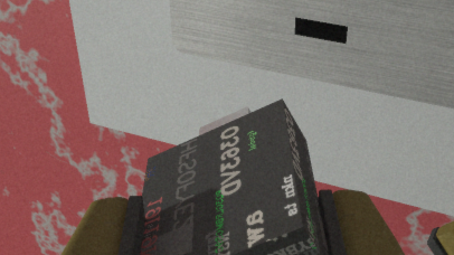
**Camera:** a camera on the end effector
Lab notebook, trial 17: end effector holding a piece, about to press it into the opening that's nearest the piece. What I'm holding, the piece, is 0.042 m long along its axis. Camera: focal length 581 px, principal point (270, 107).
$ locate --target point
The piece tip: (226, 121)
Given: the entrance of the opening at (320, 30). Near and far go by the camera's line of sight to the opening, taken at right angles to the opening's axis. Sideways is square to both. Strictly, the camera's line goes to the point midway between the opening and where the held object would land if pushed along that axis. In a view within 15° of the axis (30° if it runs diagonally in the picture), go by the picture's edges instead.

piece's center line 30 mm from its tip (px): (228, 228)
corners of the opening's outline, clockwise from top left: (295, 17), (347, 26), (346, 43), (294, 34)
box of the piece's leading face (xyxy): [200, 106, 253, 136]
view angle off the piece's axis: 35°
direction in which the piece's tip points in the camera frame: [-0.07, -0.56, 0.83]
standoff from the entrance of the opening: 32.0 mm
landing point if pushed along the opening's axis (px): (279, 55)
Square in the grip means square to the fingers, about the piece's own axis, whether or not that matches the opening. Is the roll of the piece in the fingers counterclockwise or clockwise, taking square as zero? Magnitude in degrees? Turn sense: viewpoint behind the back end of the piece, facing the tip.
counterclockwise, 27°
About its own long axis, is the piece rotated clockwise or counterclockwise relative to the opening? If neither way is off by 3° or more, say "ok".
counterclockwise
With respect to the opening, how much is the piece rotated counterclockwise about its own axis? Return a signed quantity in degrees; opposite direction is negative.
27
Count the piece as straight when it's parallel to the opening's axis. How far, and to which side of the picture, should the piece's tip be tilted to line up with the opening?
22° to the right
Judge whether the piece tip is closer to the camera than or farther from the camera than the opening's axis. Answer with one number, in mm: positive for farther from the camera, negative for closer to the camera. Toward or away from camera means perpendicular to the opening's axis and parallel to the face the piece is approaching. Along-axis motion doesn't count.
12.7
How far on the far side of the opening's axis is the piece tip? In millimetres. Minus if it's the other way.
12.7
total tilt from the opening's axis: 25°
